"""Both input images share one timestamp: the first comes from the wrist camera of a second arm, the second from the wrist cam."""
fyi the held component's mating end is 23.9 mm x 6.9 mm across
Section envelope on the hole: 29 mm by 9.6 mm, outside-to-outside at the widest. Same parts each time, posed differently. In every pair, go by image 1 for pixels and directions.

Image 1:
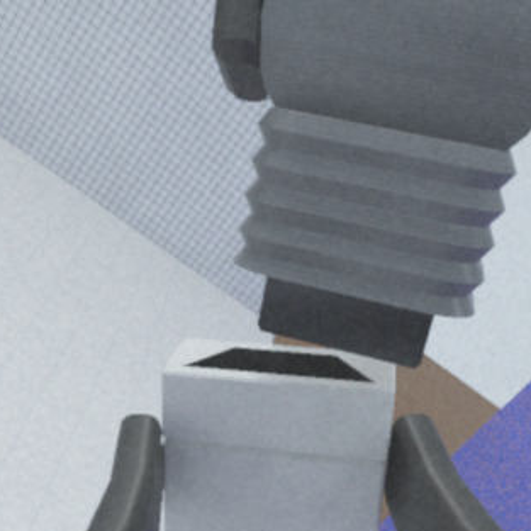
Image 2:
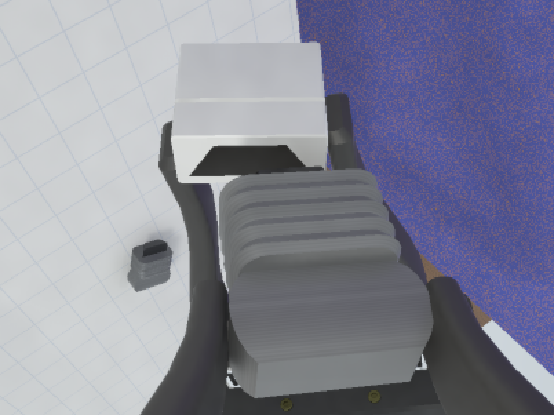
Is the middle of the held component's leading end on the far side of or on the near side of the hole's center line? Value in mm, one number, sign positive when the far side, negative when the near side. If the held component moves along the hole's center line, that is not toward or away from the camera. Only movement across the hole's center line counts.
-2.0
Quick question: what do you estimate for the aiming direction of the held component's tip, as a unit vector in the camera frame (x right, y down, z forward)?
[-0.16, 0.91, 0.39]
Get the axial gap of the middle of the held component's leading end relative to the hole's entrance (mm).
4.3

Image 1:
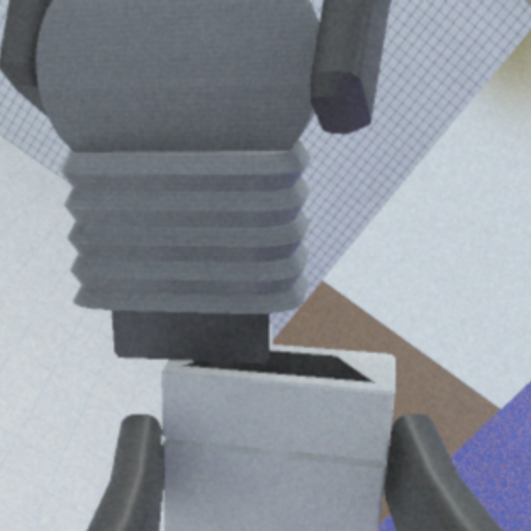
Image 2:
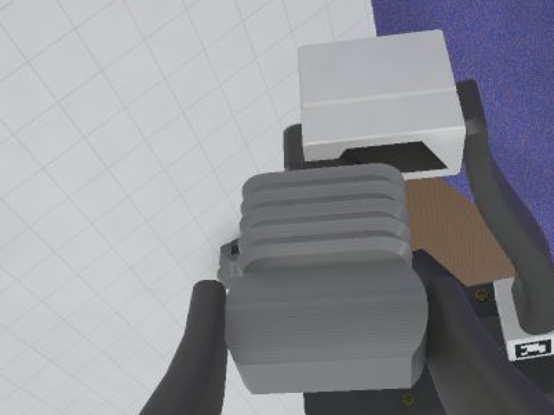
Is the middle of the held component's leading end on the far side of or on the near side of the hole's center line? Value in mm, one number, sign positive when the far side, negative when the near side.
1.5
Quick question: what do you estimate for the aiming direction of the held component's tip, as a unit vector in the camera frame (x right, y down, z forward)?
[0.03, 0.92, 0.40]
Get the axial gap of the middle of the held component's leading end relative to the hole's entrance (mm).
0.5
